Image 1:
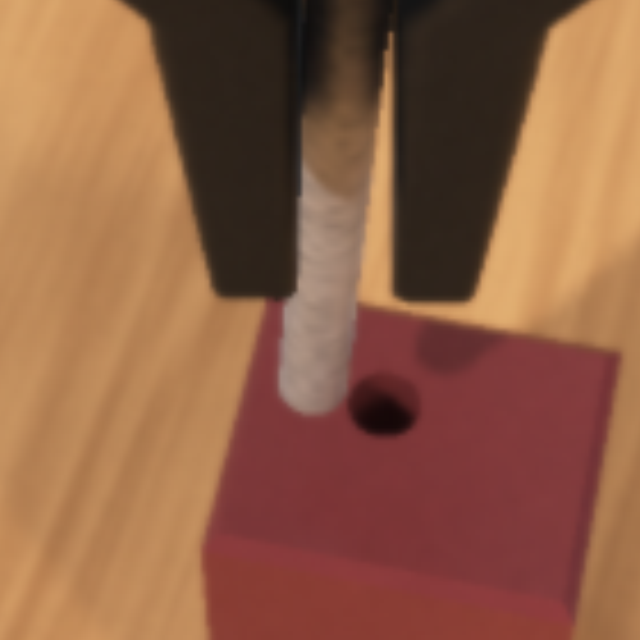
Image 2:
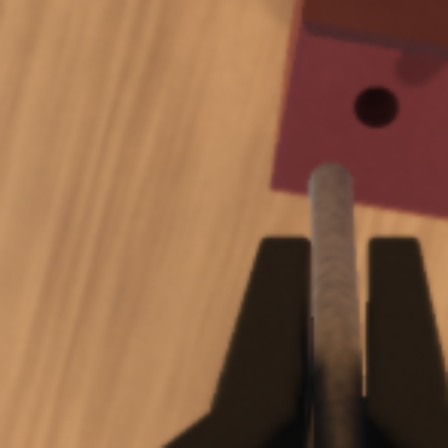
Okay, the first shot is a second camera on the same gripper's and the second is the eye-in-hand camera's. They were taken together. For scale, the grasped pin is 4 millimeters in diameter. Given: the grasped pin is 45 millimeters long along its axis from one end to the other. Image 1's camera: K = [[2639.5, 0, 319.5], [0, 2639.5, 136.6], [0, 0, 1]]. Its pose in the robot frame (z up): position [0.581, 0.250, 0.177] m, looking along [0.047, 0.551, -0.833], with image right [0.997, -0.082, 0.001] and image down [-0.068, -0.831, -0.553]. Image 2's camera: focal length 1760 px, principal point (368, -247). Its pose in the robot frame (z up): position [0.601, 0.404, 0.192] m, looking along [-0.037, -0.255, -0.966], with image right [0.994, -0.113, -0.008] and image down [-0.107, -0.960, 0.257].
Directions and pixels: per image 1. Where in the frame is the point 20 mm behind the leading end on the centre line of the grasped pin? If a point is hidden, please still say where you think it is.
(330, 205)
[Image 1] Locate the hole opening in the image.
(384, 404)
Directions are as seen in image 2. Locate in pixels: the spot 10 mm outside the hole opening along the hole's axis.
(376, 155)
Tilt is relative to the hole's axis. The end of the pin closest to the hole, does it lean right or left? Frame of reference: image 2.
It leans left.
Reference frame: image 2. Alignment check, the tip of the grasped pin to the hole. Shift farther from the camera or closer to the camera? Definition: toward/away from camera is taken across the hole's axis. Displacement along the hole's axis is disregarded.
closer
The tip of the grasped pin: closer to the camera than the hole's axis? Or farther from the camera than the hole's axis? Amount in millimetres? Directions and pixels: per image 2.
3.5 mm farther
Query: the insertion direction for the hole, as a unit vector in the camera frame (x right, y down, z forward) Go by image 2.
[0.01, -0.26, 0.97]
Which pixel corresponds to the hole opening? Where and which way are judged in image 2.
(376, 107)
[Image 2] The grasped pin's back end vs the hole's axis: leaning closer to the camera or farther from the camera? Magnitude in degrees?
0°
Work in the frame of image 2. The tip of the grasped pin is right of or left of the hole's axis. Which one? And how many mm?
4.2 mm left
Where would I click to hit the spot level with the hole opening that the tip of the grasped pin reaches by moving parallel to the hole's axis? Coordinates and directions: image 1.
(313, 452)
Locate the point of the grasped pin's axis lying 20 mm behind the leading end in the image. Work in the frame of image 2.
(334, 296)
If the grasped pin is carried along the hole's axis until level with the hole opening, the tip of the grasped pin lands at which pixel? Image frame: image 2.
(333, 138)
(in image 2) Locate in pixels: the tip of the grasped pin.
(330, 179)
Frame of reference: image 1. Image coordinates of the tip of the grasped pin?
(313, 387)
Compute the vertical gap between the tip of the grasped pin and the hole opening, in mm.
8.4
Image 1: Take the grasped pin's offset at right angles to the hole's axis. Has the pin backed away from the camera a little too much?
No
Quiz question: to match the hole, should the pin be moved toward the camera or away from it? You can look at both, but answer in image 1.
Away from it
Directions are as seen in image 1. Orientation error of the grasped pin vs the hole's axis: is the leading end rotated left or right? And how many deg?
3° left
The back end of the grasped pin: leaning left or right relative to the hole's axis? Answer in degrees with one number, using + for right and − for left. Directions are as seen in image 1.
3
